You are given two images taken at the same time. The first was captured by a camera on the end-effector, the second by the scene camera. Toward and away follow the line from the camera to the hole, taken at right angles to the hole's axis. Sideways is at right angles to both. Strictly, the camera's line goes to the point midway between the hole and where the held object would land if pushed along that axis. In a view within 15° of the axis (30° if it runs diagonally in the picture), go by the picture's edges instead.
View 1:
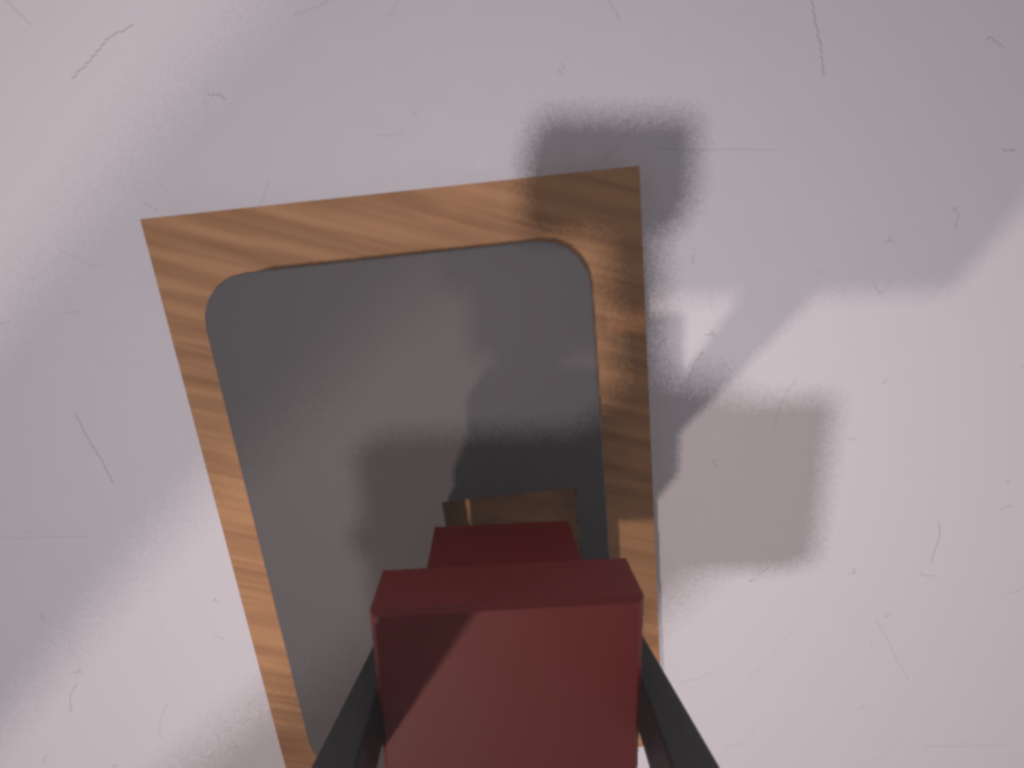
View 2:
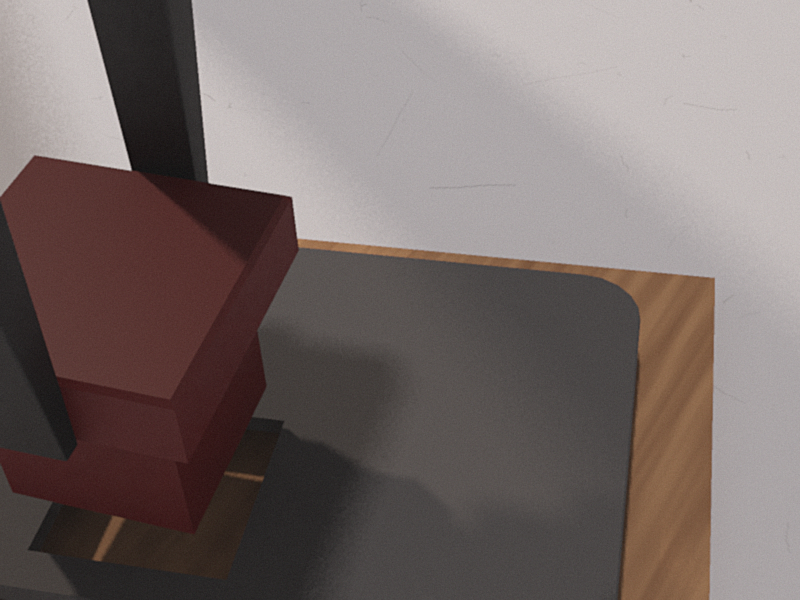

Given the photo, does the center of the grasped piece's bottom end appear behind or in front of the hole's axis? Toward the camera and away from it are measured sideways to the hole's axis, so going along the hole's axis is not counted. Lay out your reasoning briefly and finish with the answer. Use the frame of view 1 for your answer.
View 1: leading end at [503, 580], hole at [515, 554]
View 2: leading end at [145, 441], hole at [161, 482]
Let g be the gap along the axis, d the offset away from view 1's camera, and s the offset to the right in view 1
s ≈ -3.9 mm
In view 1 it looks 6.7 mm out along the axis: 0.53 g + 0.85 d + 0.02 s = 6.7
In view 2 it looks -0.8 mm across the axis (right is positive): -0.81 d - 0.59 s = -0.8
Solving: g = 6.6 mm, d = 3.8 mm
Answer: behind
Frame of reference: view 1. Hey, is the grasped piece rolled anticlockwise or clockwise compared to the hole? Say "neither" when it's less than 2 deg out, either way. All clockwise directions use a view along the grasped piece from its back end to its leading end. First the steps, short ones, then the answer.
Across its leading end, its midline runs from [443, 583] to [563, 577]
Matched to the hole, that would run from [443, 588] to [563, 573]
So it's rolled about 5° clockwise
Answer: clockwise
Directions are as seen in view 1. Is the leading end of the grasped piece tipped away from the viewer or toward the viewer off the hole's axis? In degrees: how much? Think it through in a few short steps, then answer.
If it were straight, the grasped piece would be seen about 35° from end-on
It's seen about 33° from end-on
Its back end leans 35 - 33 = 2° toward the viewer, so its leading end points away from the viewer
Answer: away, 2 deg
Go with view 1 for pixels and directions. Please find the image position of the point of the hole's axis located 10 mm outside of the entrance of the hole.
[517, 575]
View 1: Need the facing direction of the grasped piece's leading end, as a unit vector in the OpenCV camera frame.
[-0.05, -0.21, 0.98]
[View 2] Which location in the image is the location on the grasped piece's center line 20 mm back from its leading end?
[125, 371]
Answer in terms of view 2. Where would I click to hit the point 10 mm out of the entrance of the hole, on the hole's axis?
[152, 448]
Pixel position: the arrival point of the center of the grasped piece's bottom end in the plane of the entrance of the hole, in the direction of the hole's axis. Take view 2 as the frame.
[151, 463]
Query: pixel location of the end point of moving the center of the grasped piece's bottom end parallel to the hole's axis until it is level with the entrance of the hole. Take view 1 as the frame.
[503, 566]
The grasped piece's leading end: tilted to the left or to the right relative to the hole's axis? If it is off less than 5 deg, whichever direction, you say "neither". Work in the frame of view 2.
neither
